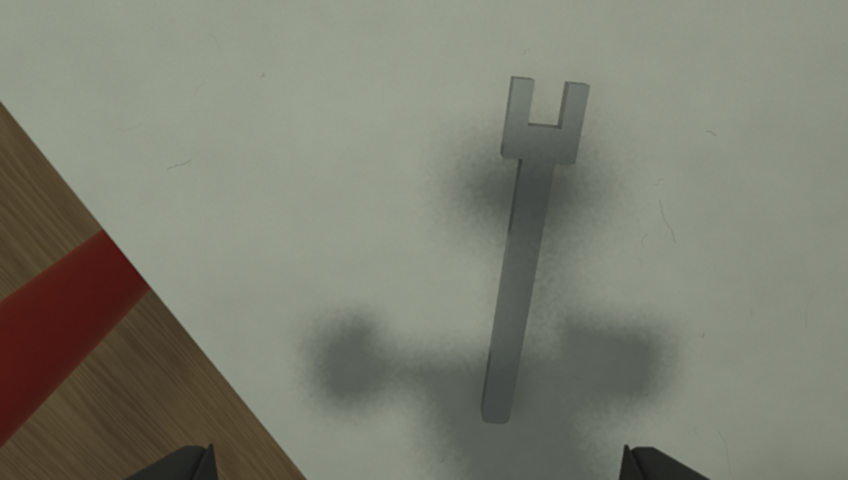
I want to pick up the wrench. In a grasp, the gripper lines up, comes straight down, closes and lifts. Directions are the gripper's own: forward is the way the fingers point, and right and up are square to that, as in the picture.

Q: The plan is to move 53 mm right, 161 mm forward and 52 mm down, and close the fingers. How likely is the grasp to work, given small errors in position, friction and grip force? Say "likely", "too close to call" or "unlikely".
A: likely
